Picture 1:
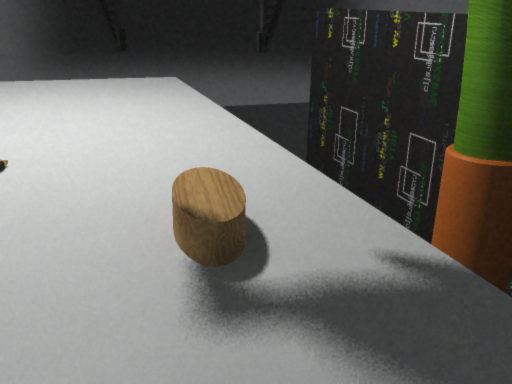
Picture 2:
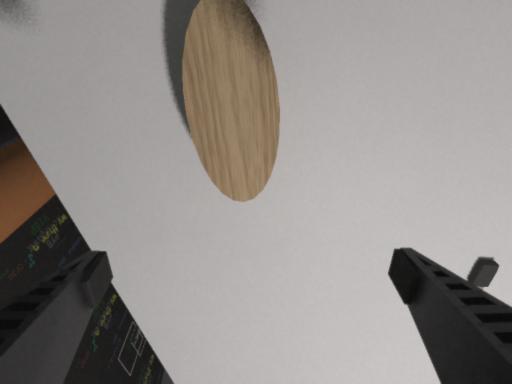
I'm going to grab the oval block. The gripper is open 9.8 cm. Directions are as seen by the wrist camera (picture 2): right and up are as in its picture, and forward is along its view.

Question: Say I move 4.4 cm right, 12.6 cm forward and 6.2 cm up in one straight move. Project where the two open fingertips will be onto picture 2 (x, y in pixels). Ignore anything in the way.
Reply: (247, 141) and (379, 140)

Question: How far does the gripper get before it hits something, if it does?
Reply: About 10.8 cm
